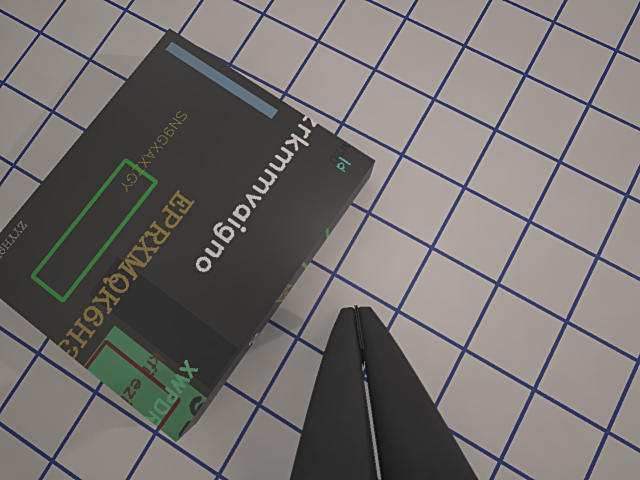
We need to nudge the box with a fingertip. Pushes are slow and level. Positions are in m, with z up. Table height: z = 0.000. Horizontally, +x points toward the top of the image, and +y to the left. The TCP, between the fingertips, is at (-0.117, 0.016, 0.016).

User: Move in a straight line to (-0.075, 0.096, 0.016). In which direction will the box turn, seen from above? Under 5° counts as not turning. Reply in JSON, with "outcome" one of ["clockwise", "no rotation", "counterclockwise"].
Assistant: {"outcome": "no rotation"}

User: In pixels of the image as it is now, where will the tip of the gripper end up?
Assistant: (185, 224)

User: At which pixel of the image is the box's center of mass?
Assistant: (183, 221)

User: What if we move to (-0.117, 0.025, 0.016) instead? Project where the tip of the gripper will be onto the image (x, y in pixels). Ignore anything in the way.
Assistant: (334, 313)
